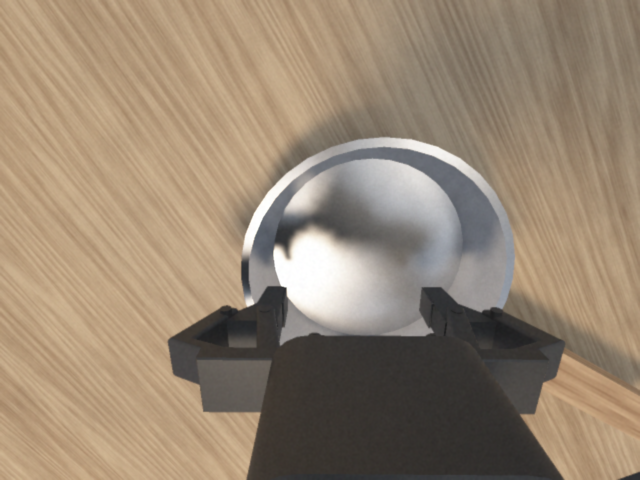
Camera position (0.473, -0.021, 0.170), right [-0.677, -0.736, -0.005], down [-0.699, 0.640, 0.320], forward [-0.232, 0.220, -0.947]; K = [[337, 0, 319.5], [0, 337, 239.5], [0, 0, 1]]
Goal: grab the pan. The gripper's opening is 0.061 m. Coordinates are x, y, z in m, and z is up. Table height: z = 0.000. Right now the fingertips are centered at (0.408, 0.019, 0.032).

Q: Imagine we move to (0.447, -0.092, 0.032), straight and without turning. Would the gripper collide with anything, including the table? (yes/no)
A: yes

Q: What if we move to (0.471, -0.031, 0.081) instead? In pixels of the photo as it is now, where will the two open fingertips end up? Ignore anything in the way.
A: (233, 104) and (481, 105)

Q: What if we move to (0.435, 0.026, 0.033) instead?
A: (233, 269) and (370, 269)

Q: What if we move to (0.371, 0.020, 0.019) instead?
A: (336, 333) and (452, 334)

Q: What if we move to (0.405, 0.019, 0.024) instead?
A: (293, 294) and (419, 295)

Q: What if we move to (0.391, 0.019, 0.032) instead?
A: (312, 321) and (441, 321)

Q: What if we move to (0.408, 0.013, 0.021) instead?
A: (298, 280) and (423, 280)
